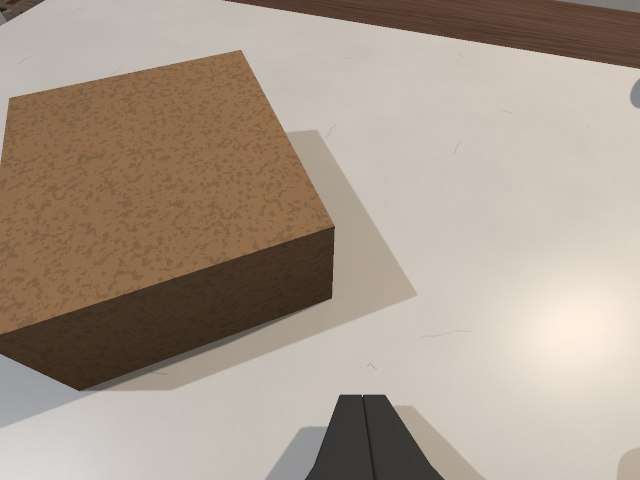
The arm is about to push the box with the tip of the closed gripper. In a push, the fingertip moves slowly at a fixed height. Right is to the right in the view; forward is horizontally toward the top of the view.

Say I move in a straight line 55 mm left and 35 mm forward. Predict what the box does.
It slides, and turns clockwise by about 10° (seen from above).

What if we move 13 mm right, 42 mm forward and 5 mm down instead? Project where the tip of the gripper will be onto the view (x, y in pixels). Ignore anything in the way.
[390, 282]
